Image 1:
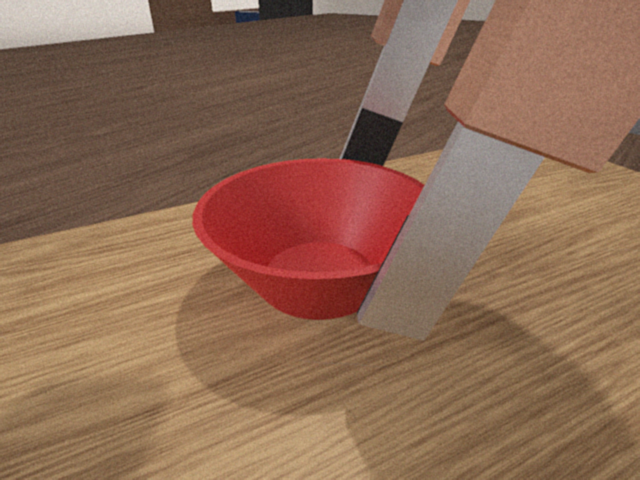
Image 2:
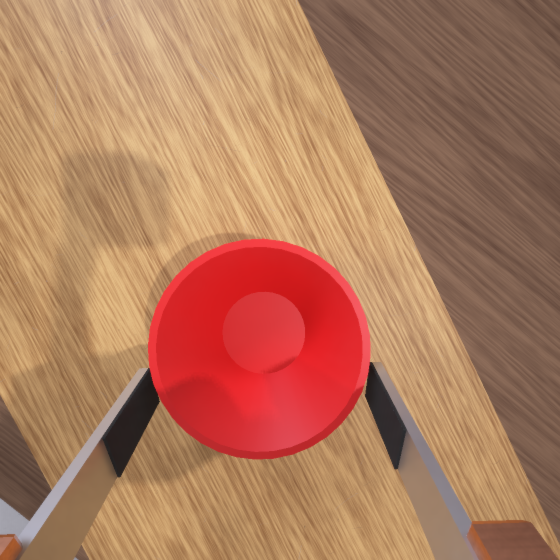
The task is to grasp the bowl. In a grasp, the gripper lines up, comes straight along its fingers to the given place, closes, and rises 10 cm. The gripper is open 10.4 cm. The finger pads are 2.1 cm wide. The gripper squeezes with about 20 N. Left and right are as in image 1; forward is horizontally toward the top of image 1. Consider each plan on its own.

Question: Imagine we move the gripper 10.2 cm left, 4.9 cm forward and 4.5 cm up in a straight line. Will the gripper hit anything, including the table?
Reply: Yes

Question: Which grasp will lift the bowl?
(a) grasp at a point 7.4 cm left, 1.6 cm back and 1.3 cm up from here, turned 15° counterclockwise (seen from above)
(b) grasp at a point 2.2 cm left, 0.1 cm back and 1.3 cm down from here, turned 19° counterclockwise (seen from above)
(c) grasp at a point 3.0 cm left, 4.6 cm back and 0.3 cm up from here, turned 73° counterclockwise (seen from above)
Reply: (b)

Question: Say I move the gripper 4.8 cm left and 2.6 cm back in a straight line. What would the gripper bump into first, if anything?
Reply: The bowl

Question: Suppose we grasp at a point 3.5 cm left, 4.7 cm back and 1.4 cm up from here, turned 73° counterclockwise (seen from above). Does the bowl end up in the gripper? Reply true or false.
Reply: false

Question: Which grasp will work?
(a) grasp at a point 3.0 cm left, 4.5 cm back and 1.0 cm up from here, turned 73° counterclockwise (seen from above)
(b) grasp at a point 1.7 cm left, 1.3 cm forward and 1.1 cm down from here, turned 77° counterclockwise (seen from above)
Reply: (b)

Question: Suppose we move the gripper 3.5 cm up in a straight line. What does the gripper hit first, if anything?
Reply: Nothing
